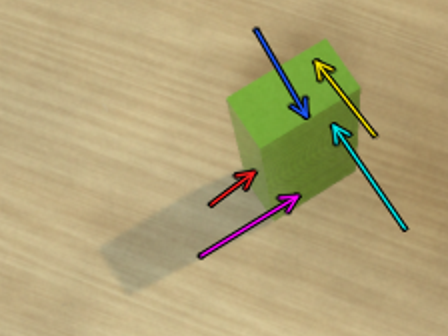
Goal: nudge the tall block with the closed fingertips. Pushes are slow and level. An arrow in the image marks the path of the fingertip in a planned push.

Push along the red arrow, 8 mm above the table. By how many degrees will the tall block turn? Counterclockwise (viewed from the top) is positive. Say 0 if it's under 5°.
-8
